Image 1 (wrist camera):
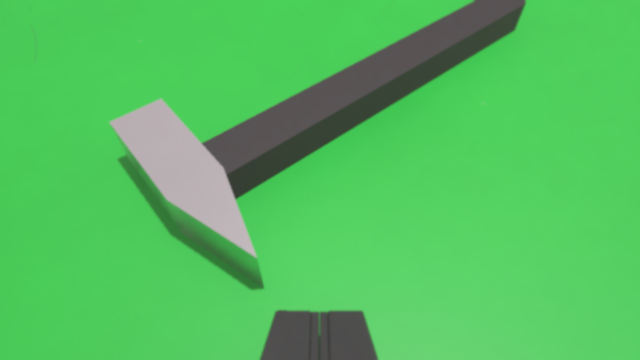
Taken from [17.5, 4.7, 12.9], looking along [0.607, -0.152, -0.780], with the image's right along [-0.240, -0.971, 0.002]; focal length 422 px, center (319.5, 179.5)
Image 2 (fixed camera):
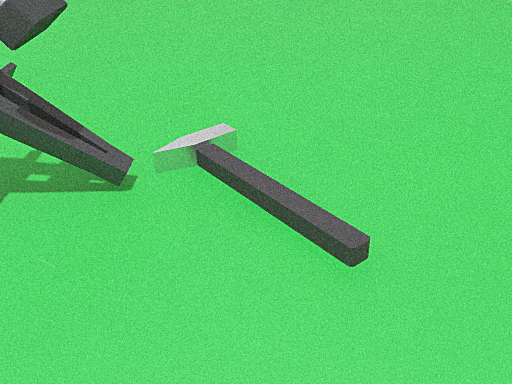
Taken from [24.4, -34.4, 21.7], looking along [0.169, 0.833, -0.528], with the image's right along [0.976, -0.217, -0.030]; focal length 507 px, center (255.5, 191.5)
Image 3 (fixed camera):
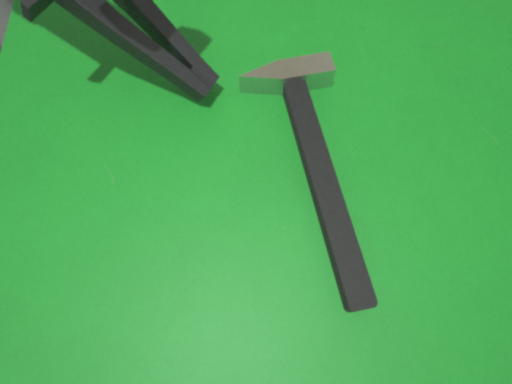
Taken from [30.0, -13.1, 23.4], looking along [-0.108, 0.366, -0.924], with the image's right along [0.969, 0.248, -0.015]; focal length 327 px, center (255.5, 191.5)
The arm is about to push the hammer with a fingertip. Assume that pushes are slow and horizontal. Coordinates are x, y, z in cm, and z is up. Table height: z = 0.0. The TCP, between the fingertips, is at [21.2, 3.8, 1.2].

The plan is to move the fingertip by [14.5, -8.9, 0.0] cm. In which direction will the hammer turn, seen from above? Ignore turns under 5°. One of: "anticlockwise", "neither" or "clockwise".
anticlockwise
